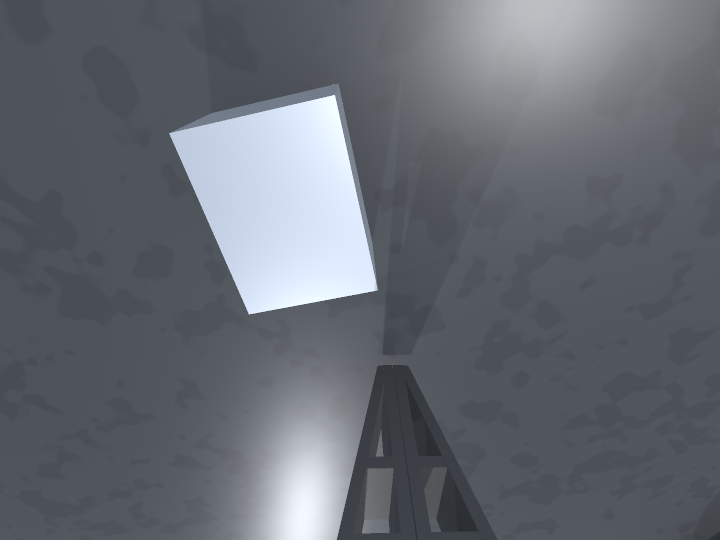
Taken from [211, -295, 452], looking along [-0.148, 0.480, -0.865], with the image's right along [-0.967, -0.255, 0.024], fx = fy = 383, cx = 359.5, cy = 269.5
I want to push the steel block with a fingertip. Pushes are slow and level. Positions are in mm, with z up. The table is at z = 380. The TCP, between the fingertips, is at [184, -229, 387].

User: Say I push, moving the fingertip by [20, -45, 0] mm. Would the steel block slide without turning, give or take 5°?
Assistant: No.
